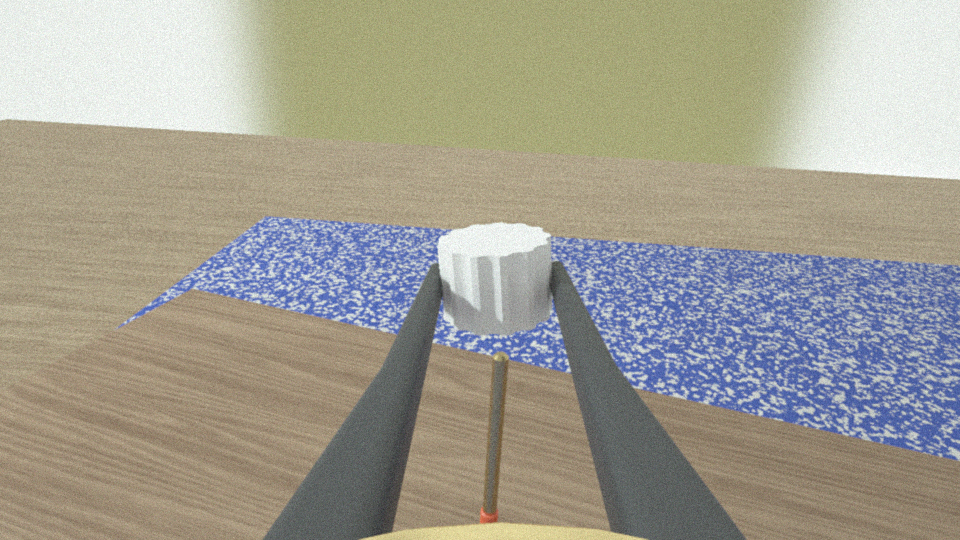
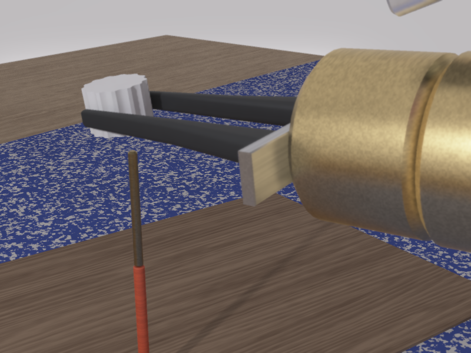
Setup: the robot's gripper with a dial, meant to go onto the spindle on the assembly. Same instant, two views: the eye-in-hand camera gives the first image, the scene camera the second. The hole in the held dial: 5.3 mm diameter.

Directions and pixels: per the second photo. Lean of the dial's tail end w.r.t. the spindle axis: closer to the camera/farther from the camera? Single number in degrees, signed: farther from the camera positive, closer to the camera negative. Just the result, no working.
-2

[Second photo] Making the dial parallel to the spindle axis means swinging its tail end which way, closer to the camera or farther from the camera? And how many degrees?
2° farther

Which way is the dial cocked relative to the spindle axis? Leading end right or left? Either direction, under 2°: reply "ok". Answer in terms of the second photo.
Right

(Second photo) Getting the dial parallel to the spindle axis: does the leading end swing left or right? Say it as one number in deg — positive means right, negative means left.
-7

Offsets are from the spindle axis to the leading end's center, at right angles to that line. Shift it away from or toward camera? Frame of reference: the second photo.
Toward
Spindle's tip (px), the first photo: (501, 354)
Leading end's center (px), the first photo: (497, 311)
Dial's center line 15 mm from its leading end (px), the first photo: (495, 264)
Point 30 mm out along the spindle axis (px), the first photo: (507, 264)
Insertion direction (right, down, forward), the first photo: [-0.05, 0.91, 0.42]
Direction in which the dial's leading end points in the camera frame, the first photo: [0.06, 0.94, 0.35]
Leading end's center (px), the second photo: (122, 126)
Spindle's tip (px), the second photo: (132, 150)
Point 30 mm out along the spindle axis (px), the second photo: (129, 93)
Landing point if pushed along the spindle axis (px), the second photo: (124, 150)
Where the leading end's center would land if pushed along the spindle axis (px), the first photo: (495, 346)

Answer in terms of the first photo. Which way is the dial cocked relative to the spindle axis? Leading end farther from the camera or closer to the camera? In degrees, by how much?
4° closer

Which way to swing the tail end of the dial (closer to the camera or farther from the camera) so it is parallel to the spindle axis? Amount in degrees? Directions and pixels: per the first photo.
4° closer

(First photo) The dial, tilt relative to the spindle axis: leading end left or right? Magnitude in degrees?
7° right
